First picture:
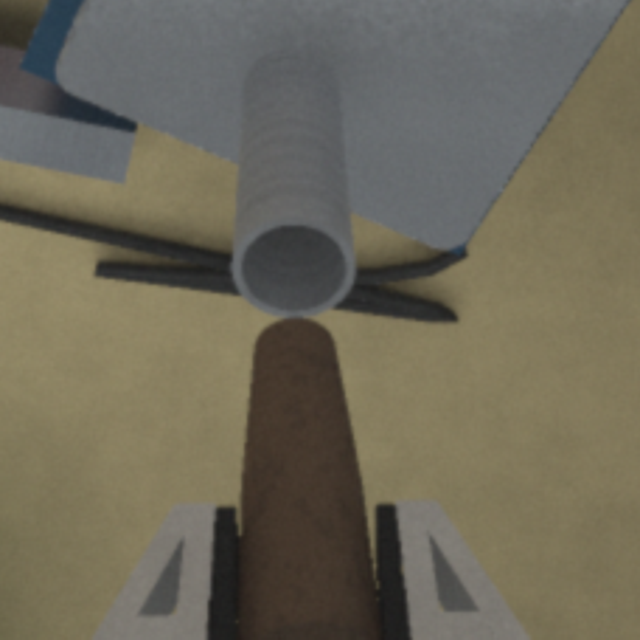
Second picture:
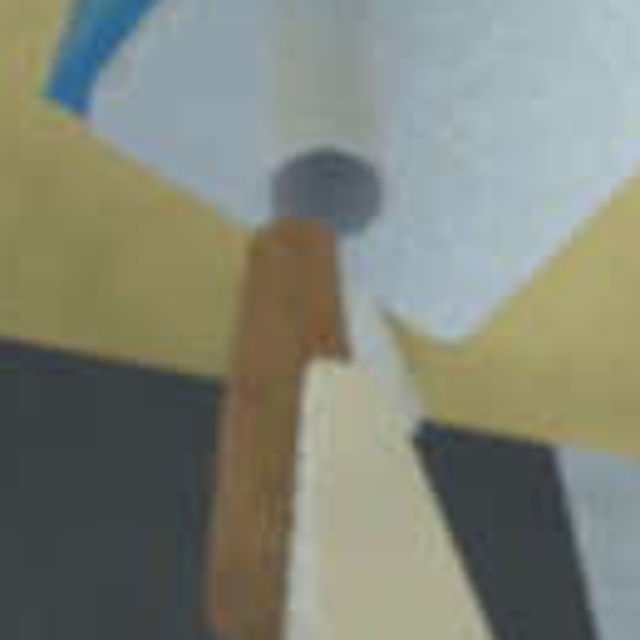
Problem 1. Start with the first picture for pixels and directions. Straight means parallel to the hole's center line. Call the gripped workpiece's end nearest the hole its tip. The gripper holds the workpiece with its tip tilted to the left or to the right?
The tip is tilted to the left.

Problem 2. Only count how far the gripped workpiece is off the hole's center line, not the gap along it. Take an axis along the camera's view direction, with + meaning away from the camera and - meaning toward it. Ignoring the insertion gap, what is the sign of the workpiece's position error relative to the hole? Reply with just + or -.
+

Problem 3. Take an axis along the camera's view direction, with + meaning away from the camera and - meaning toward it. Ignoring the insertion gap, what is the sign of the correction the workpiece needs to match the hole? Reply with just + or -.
-

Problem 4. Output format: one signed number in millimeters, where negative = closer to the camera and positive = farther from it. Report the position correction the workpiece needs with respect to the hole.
-4.4
